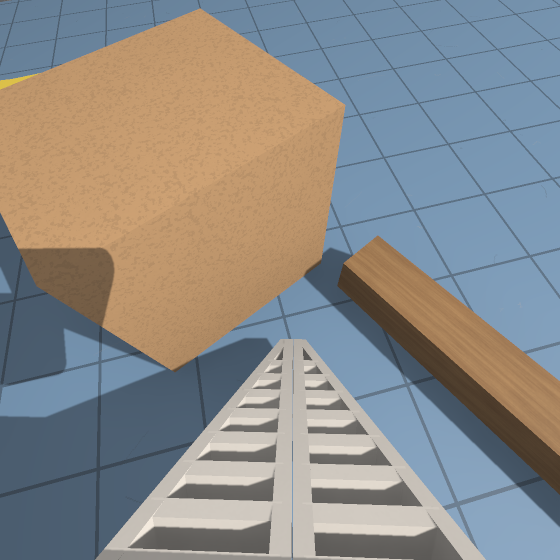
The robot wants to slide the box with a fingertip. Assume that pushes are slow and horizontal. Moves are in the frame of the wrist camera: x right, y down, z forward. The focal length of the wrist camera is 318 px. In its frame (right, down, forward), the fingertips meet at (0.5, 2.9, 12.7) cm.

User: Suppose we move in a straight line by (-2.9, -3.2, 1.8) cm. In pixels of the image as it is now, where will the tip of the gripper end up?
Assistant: (227, 272)

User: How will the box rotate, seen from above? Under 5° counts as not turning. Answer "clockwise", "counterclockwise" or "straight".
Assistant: straight
